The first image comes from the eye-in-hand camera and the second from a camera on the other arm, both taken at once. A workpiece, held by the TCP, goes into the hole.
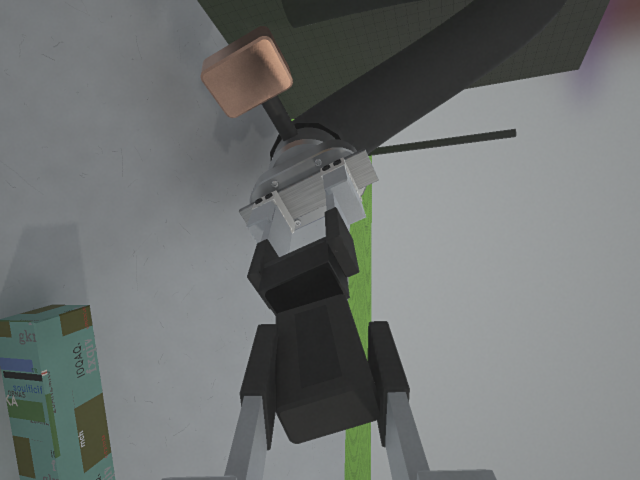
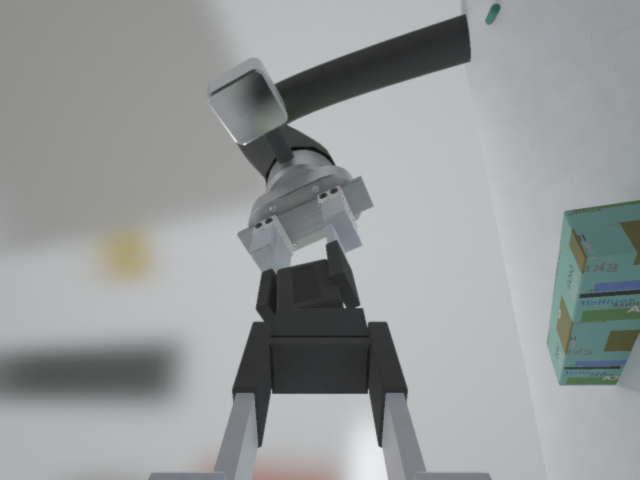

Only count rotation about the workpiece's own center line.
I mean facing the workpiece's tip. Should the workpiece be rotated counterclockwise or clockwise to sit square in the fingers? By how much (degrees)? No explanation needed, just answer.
Counterclockwise, 14°
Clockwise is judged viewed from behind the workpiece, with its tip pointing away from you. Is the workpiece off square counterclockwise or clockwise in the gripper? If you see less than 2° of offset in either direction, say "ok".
Counterclockwise
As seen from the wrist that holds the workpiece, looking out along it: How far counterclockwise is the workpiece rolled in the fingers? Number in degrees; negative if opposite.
+14
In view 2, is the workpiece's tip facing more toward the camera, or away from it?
Toward
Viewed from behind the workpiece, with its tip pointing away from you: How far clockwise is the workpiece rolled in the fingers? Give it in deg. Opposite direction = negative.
-14
